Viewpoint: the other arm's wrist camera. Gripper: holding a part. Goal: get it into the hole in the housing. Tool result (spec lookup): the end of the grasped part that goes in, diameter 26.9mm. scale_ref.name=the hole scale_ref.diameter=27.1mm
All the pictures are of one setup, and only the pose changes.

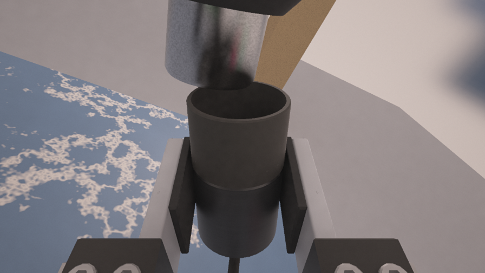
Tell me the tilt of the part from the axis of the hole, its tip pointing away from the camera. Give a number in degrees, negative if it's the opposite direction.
-1

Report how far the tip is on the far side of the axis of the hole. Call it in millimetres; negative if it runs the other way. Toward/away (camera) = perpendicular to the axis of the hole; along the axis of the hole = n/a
+7.8

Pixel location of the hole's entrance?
(238, 97)

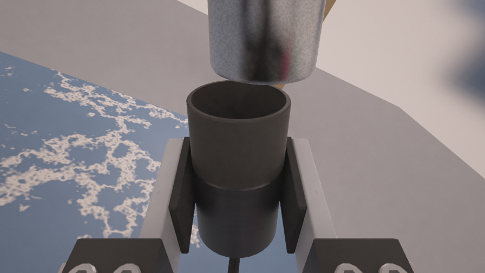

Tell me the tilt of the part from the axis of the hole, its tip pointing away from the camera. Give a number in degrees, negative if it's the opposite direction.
0

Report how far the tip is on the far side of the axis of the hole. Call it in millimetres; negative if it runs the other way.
-2.1

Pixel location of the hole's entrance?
(238, 97)

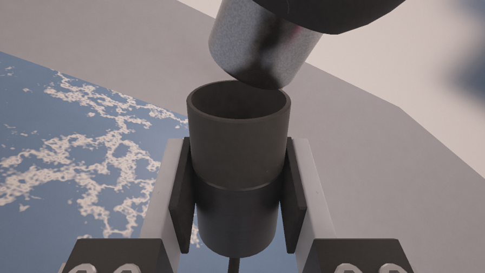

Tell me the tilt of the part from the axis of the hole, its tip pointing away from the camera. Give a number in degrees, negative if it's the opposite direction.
+15

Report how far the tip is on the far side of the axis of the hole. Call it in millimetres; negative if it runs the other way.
+7.3

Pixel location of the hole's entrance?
(238, 97)

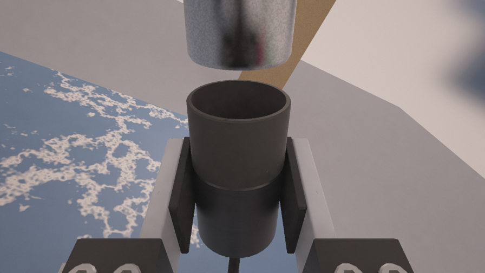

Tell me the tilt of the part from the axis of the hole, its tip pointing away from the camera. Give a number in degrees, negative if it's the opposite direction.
0

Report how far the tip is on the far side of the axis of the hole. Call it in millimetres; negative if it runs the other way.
0.0

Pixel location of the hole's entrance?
(238, 97)

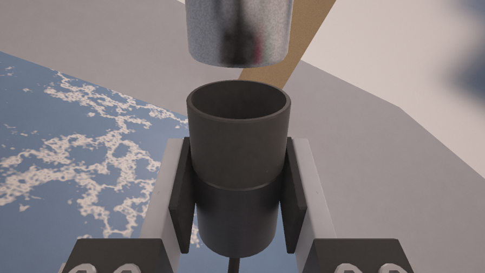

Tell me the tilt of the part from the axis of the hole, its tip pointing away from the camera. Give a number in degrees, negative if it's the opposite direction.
0

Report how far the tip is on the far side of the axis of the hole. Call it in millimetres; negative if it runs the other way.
+3.3

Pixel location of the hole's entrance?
(238, 97)

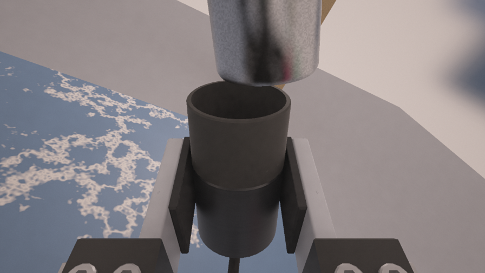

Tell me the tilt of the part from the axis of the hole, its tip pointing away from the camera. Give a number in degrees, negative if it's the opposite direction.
0

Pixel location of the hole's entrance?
(238, 97)

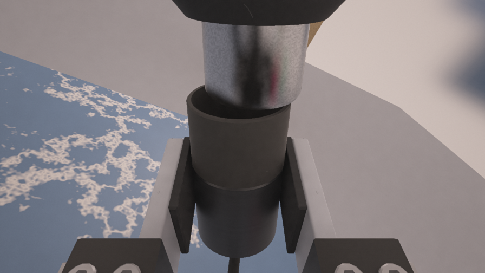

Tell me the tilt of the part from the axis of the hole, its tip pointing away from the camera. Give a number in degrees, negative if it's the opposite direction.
0

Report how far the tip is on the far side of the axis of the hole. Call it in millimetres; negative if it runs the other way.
+0.9

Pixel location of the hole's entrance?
(238, 97)

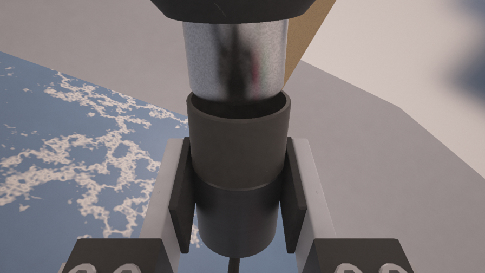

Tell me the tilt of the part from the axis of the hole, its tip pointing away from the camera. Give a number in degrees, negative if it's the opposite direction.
+2

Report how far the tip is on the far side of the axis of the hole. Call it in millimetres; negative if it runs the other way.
+2.7

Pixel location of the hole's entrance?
(238, 97)
